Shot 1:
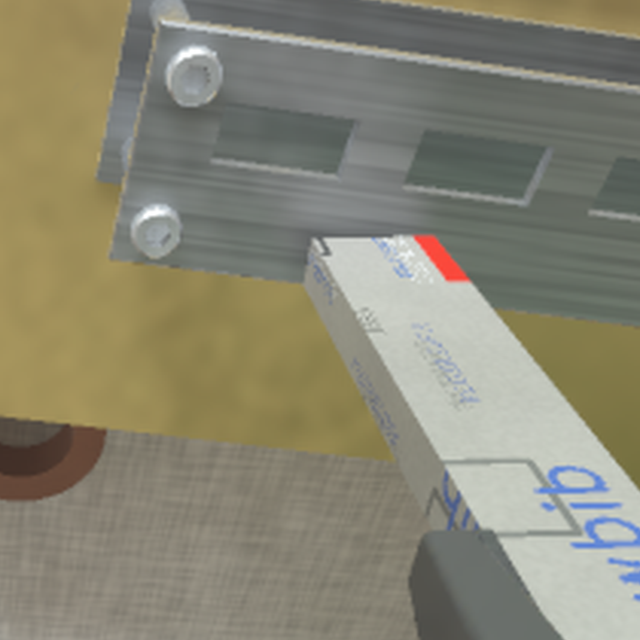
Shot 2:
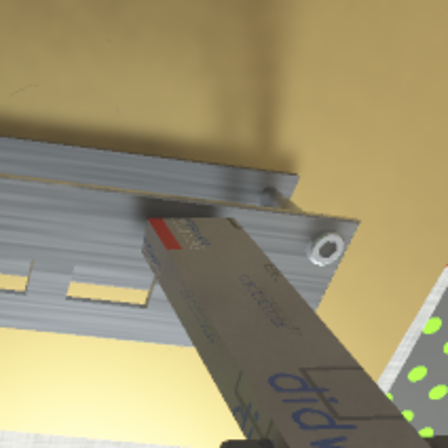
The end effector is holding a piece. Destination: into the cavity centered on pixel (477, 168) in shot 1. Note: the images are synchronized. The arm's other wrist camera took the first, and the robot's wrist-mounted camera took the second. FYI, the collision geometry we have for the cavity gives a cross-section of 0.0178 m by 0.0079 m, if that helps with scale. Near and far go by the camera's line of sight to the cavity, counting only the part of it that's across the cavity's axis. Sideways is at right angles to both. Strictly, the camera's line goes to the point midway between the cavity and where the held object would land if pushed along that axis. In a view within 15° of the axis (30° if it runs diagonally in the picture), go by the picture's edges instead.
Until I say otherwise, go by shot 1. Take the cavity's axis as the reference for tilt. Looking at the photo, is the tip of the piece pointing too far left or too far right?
It's pointing too far left.

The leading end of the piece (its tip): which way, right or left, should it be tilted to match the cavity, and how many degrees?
Right, 2°

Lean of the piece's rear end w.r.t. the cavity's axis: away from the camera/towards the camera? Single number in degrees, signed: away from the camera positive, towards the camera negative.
0

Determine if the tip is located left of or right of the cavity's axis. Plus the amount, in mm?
17.2 mm left

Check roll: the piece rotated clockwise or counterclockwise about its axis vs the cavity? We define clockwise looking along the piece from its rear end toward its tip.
Counterclockwise

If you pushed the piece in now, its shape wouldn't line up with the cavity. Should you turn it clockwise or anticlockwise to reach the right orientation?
Turn it clockwise.
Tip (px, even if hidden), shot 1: (365, 258)
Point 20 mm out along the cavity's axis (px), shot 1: (533, 232)
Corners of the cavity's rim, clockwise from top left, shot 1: (424, 129), (555, 147), (527, 206), (401, 189)
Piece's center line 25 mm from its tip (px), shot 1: (422, 344)
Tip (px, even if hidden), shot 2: (185, 233)
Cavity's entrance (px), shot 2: (111, 287)
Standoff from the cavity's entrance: 1.6 mm
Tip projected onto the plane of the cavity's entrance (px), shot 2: (183, 230)
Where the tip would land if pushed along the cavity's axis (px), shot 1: (363, 253)
